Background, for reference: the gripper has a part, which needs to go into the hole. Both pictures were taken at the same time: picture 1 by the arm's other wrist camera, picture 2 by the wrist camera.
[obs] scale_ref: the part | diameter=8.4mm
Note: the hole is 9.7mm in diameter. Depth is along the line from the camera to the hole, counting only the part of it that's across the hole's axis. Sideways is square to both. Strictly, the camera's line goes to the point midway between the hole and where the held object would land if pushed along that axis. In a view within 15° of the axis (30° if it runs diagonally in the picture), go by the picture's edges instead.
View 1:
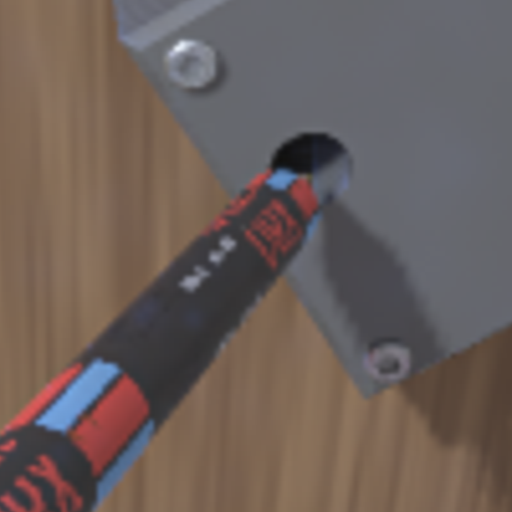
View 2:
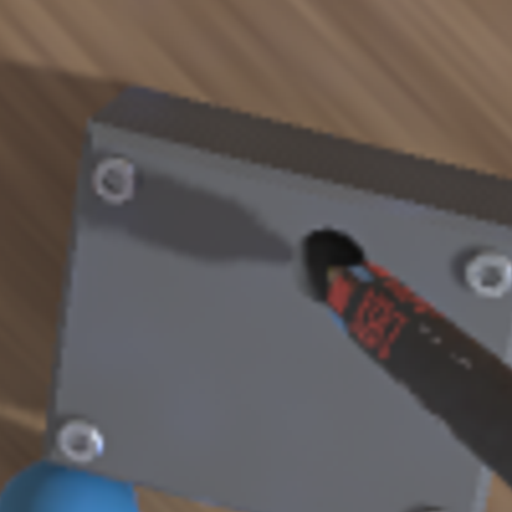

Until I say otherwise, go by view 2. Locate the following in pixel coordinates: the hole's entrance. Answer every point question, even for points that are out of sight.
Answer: [329, 267]
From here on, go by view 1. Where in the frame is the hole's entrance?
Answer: [310, 170]
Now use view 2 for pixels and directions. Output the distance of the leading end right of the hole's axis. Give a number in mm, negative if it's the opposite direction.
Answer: 0
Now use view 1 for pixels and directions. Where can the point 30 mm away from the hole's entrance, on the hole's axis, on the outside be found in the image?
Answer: [355, 322]
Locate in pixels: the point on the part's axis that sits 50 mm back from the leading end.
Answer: [190, 312]
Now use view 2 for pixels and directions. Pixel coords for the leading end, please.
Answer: [330, 271]
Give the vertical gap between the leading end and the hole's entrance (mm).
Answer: 2 mm
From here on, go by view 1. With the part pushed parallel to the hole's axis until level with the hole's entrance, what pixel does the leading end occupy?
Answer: [306, 168]
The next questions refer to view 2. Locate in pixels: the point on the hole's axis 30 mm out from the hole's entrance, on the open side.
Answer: [278, 358]
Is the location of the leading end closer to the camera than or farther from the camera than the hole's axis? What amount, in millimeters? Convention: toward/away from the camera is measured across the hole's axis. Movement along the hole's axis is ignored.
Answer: 0 mm
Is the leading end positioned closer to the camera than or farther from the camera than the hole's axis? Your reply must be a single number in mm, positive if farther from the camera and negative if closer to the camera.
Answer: 0
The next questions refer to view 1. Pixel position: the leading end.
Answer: [309, 177]
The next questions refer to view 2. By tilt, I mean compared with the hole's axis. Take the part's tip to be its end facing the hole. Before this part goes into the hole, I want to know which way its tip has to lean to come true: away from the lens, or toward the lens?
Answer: Toward the lens
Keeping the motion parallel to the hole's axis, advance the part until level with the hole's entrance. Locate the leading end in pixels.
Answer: [333, 266]
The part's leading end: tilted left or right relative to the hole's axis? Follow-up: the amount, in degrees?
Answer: left, 20 degrees
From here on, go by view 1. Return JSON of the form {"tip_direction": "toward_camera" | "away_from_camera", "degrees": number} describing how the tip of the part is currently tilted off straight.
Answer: {"tip_direction": "away_from_camera", "degrees": 21}
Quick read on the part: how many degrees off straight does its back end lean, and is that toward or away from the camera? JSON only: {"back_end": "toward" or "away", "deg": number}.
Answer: {"back_end": "toward", "deg": 21}
